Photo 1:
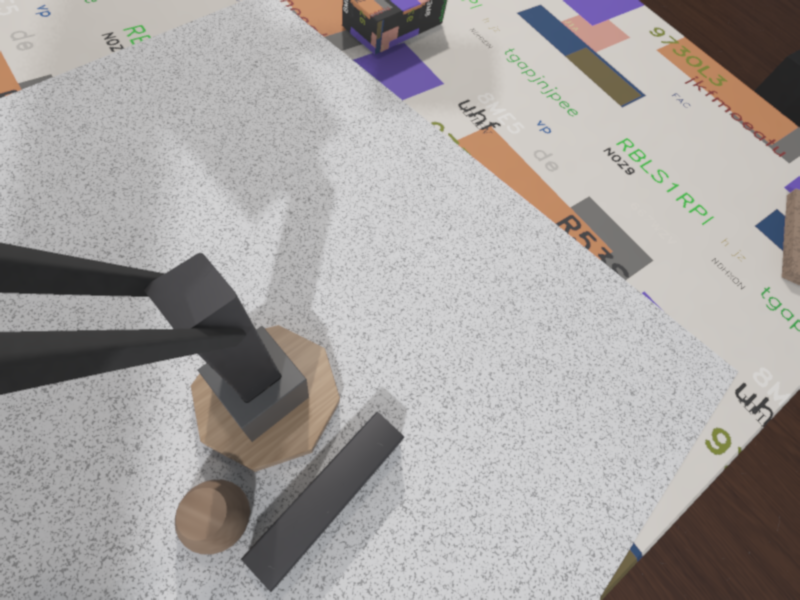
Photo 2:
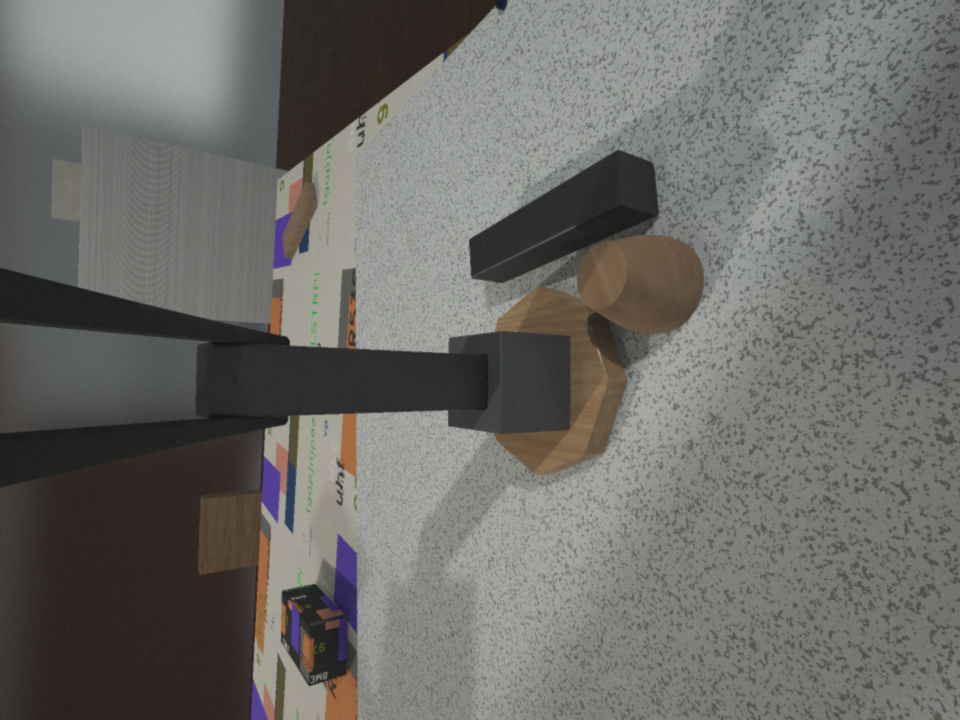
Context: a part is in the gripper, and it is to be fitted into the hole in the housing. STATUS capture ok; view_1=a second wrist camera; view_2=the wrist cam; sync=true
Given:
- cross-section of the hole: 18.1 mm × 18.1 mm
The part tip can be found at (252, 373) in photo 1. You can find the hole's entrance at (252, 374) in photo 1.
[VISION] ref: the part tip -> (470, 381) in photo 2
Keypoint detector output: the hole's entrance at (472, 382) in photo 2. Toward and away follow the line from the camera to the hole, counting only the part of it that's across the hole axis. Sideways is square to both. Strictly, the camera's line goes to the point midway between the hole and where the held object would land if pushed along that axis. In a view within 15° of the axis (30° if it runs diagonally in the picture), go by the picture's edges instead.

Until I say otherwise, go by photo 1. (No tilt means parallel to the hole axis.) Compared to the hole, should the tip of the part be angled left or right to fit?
Left.
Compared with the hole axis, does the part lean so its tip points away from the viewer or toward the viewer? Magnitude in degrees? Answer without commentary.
Away, 1 deg
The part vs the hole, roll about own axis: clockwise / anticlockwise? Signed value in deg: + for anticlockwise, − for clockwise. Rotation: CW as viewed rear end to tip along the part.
0
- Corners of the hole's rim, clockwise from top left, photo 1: (220, 371), (257, 345), (283, 376), (246, 404)
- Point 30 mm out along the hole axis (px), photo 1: (240, 348)
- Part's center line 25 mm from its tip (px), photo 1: (238, 355)
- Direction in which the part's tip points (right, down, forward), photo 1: [-0.08, 0.41, 0.91]
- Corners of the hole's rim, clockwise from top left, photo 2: (458, 355), (488, 353), (487, 410), (457, 408)
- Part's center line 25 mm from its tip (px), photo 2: (404, 381)
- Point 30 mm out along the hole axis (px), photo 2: (388, 381)
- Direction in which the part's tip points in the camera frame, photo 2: [0.78, 0.02, 0.62]
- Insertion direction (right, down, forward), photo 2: [0.82, 0.03, 0.57]
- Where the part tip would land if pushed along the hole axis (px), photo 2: (472, 381)
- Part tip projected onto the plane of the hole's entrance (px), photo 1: (252, 374)
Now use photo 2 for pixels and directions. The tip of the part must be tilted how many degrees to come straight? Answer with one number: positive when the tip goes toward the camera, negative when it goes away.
+4°
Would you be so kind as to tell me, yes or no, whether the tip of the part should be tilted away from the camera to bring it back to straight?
No
